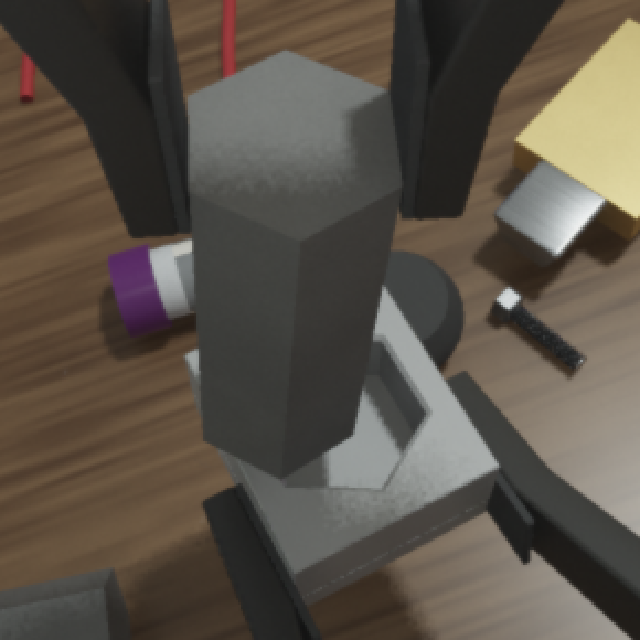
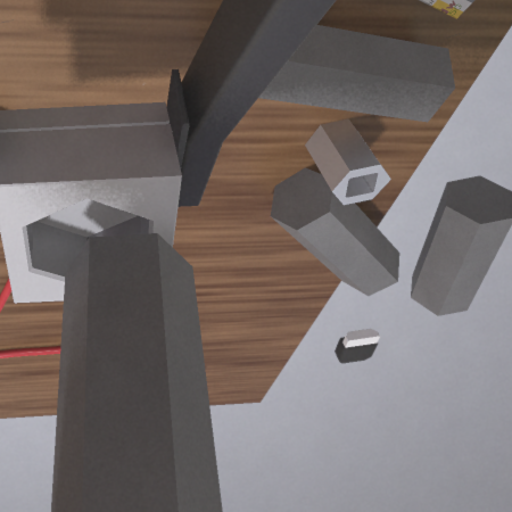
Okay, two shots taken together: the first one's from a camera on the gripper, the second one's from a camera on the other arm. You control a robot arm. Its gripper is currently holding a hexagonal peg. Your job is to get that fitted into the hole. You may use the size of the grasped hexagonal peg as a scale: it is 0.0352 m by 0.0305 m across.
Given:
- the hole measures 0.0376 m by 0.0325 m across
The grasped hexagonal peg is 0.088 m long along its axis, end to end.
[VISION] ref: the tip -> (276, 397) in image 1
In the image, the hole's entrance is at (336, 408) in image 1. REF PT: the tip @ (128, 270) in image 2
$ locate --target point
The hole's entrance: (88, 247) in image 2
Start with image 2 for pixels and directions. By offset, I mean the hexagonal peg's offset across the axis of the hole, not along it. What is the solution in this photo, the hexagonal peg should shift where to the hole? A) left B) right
A
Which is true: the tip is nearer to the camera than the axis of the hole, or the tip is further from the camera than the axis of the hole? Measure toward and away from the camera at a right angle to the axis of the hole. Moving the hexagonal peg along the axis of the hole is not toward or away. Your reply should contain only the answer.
Further
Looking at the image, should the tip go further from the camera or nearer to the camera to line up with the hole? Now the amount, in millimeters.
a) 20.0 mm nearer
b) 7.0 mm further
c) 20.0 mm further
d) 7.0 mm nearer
d
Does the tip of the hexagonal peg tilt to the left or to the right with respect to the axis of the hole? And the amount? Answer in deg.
Right, 4.1°
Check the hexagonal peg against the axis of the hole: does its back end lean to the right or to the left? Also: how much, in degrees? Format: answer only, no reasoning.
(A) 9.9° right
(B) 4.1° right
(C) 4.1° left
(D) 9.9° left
C
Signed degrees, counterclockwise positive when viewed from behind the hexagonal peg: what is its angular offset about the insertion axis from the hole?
-23.8
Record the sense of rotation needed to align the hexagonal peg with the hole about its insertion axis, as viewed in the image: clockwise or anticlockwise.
anticlockwise
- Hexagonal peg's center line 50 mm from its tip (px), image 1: (284, 273)
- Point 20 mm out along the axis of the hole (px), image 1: (336, 367)
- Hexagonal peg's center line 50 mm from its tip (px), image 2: (133, 458)
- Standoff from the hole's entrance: 3.5 mm
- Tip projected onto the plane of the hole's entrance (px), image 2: (126, 259)
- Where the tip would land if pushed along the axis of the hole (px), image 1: (276, 404)
